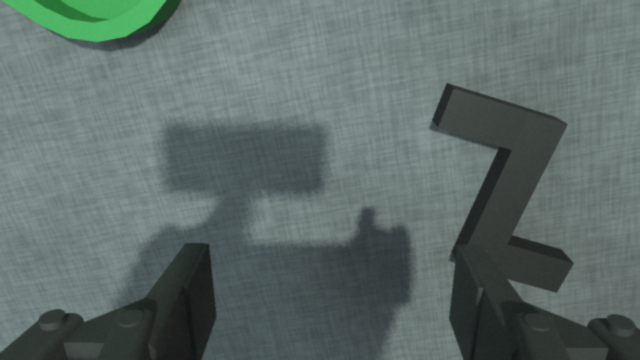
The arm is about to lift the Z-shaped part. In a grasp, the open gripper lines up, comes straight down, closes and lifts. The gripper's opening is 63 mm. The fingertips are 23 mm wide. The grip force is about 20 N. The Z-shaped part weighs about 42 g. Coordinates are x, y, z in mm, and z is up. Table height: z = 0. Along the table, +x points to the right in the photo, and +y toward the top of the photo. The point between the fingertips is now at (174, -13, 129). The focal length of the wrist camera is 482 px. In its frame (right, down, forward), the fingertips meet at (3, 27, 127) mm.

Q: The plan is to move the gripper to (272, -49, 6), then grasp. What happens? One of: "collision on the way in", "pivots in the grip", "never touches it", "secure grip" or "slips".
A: secure grip

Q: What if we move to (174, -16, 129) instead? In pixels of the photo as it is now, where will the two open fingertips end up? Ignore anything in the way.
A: (214, 289) and (451, 291)

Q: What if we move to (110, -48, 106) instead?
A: (50, 328) and (235, 330)

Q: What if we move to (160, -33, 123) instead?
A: (175, 327) and (390, 329)

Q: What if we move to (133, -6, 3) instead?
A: (189, 127) and (314, 127)
